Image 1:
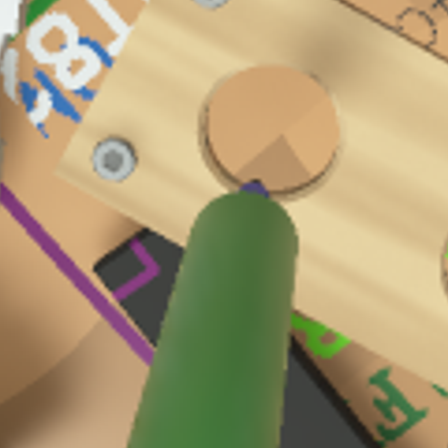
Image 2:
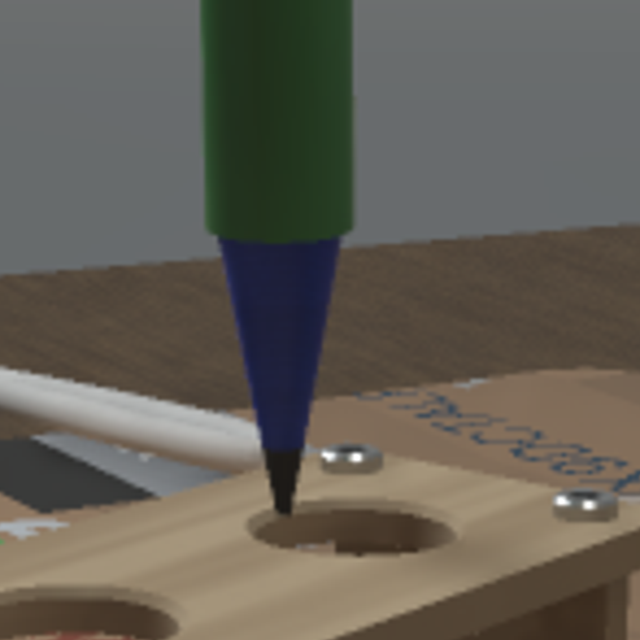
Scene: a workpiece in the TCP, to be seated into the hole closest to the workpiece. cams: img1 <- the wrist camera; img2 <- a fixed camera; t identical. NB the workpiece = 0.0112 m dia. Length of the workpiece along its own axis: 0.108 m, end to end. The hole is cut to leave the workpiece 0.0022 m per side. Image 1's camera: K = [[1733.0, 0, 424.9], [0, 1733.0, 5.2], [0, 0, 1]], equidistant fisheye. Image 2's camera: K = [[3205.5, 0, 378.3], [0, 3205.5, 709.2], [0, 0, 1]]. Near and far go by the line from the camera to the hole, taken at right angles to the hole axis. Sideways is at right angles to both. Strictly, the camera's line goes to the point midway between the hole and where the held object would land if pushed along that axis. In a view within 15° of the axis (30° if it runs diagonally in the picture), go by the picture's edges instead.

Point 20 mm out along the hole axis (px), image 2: (357, 267)
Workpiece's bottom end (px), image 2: (283, 514)
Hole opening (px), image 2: (356, 526)
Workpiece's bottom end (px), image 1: (256, 182)
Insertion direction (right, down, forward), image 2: [-0.01, 0.95, 0.31]
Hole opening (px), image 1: (271, 132)
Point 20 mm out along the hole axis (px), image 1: (254, 179)

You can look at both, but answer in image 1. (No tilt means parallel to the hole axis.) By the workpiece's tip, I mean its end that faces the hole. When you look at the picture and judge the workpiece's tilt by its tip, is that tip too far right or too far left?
The tip is too far left.
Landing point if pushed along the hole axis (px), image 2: (283, 516)
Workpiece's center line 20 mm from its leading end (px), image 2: (280, 260)
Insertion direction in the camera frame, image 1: [0.00, -0.17, 0.99]

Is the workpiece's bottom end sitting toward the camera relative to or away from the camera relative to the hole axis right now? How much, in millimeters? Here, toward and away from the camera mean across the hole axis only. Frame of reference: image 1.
Away, 6.2 mm

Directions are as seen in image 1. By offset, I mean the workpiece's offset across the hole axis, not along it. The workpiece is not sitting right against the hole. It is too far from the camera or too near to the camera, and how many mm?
Too far from the camera, by 6.2 mm.
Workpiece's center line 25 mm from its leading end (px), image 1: (242, 250)
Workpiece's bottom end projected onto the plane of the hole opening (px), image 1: (256, 182)
